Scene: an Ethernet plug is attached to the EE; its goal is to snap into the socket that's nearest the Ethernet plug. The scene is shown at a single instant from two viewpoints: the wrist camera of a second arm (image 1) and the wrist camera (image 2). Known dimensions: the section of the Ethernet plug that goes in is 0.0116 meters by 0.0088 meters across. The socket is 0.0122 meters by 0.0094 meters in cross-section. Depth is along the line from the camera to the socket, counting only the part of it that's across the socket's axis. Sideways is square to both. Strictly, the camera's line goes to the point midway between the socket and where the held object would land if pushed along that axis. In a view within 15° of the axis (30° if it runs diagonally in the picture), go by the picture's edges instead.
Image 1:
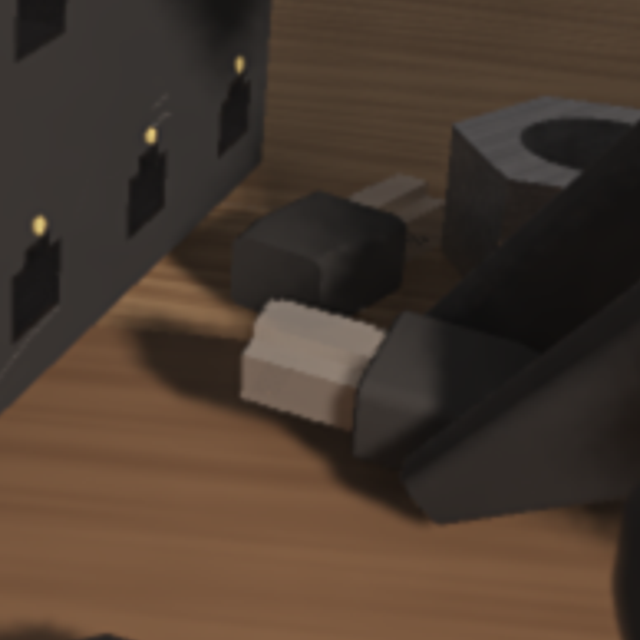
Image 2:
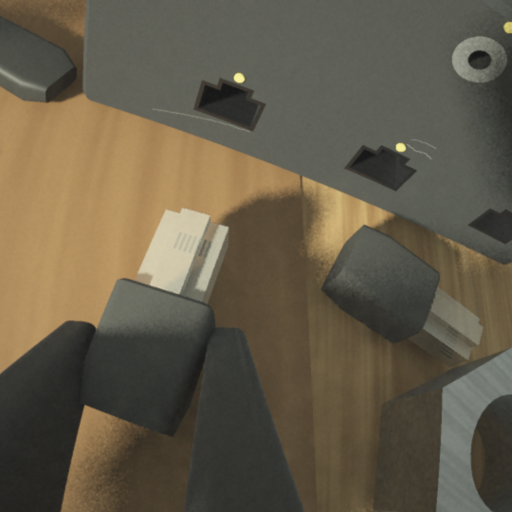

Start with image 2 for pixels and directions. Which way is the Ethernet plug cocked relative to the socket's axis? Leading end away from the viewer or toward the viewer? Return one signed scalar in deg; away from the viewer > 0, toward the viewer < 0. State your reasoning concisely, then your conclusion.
If it were straight, the Ethernet plug would be seen about 60° from end-on
It's seen about 63° from end-on
Its rear end leans 63 - 60 = 3° away from the viewer, so its leading end points toward the viewer
Answer: -3
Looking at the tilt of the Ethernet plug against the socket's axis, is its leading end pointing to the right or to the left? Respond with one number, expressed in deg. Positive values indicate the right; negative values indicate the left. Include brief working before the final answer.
Leading end at (198, 226)
30 mm back along its center line: (137, 387)
If it were straight, that would be at (147, 389)
The difference has a component of 9.8 px to the left
At about 6.41 px/mm, that's 9.8 / 6.41 = 1.5 mm
Its rear end leans asin(1.5 / 30) = 3° that way, so its leading end points to the right
Answer: 3
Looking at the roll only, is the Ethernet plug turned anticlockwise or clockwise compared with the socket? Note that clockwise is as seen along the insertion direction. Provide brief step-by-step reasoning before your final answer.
Across its leading end, its midline runs from (168, 218) to (229, 235)
Matched to the socket, that would run from (168, 214) to (228, 238)
So it's rolled about 13° anticlockwise
Answer: anticlockwise
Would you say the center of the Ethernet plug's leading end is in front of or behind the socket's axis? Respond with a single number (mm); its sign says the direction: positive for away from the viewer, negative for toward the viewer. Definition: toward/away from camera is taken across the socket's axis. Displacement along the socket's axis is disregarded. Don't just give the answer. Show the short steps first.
Image 2: leading end at (198, 226), socket at (228, 106)
Image 1: leading end at (259, 347), socket at (36, 290)
Let g be the gap along the axis, d the offset away from image 2's camera, and s the offset to the right in image 2
s ≈ 2.8 mm
In image 2 it looks 21.6 mm out along the axis: 0.69 g + 0.72 d - 0.02 s = 21.6
In image 1 it looks 1.4 mm across the axis (down is positive): 0.9 d - 0.44 s = 1.4
Solving: g = 28.3 mm, d = 2.9 mm
Answer: 2.9
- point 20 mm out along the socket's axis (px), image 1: (188, 321)
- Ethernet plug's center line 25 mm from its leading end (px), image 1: (456, 405)
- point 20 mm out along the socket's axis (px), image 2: (199, 177)
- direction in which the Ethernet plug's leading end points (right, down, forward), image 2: [0.25, -0.87, 0.42]
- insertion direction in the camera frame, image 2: [0.18, -0.87, 0.46]
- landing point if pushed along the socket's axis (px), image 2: (237, 120)
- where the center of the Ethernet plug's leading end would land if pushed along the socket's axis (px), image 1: (45, 303)
